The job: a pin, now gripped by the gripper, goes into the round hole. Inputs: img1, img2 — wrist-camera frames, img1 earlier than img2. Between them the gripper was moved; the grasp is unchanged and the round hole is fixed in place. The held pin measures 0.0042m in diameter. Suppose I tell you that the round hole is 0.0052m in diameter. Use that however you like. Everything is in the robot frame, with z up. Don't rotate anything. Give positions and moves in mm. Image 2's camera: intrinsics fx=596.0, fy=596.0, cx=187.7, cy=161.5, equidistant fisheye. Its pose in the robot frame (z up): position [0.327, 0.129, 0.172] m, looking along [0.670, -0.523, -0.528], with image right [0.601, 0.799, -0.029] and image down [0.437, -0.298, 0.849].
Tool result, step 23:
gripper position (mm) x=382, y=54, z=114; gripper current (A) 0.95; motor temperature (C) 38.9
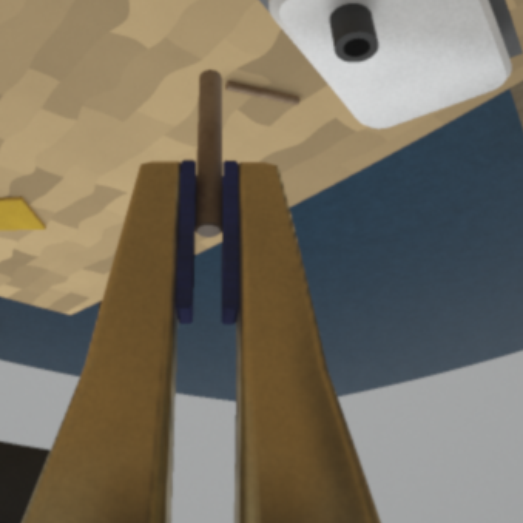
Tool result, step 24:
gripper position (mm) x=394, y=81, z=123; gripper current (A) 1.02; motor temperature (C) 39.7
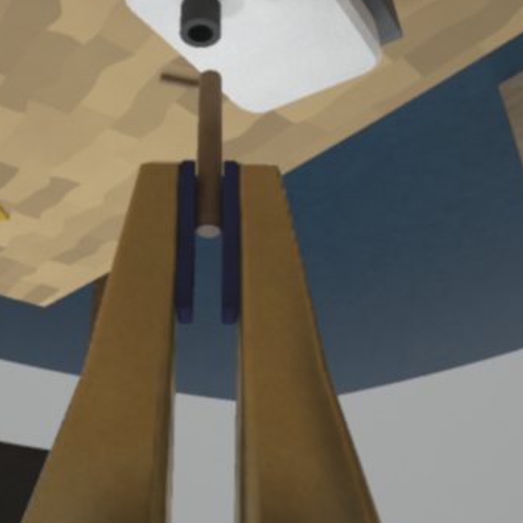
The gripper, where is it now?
x=394, y=81, z=123
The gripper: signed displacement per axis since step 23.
x=12, y=27, z=9
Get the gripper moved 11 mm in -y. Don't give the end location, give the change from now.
x=0, y=-11, z=0
